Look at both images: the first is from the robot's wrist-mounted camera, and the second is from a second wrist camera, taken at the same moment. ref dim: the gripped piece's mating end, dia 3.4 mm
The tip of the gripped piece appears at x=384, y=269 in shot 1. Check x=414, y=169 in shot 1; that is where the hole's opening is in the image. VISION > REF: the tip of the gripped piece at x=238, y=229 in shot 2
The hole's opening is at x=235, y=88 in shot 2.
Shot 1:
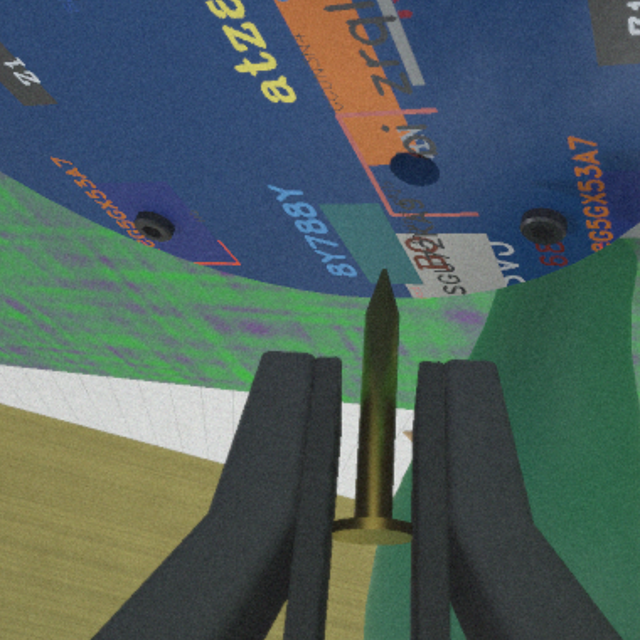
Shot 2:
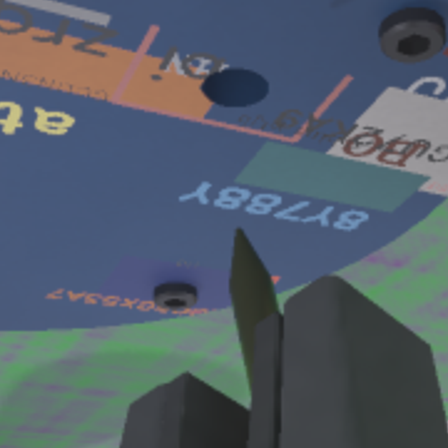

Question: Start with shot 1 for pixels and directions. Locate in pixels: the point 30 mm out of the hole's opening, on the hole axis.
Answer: x=342, y=426
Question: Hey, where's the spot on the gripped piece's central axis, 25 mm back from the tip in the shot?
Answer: x=373, y=516
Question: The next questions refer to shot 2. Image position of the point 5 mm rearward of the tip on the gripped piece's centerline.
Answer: x=250, y=282
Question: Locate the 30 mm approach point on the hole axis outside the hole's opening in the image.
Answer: x=248, y=441
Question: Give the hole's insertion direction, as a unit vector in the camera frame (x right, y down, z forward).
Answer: [-0.07, -0.93, 0.37]
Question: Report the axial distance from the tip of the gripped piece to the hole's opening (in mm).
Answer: 12.9 mm
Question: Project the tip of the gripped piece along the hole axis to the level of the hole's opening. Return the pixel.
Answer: x=233, y=89
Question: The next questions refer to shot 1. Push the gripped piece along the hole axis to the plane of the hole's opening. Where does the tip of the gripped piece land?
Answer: x=412, y=169
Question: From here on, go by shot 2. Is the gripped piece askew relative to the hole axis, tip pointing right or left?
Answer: Left
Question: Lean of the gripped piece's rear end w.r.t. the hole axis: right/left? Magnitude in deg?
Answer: Right, 9°
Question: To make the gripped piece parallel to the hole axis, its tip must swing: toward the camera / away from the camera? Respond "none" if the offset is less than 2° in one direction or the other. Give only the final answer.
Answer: Toward
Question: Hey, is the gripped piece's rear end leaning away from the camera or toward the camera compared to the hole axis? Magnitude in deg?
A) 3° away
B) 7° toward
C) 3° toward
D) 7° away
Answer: B
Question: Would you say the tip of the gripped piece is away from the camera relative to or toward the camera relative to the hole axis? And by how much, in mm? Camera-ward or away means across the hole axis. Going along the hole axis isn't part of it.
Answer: Away, 0.1 mm
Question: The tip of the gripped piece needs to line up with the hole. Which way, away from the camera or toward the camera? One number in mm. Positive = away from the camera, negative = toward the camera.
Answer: -0.1
